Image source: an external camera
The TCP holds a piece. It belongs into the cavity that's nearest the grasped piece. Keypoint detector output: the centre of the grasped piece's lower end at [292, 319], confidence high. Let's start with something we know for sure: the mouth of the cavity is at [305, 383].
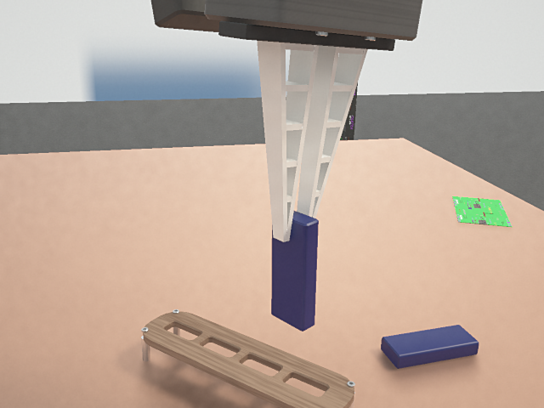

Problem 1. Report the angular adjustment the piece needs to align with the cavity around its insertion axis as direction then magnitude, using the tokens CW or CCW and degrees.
CCW 11
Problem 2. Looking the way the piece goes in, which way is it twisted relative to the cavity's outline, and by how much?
Clockwise, 11°
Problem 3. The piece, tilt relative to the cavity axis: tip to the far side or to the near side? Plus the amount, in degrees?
far side, 1°
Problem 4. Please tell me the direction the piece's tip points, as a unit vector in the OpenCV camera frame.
[-0.01, 0.93, 0.36]
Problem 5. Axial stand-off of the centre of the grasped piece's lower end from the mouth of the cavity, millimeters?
40.6 mm
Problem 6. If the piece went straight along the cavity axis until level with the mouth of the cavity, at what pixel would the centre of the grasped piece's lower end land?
[290, 383]
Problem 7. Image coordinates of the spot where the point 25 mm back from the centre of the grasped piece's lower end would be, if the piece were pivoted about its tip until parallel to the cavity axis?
[294, 277]
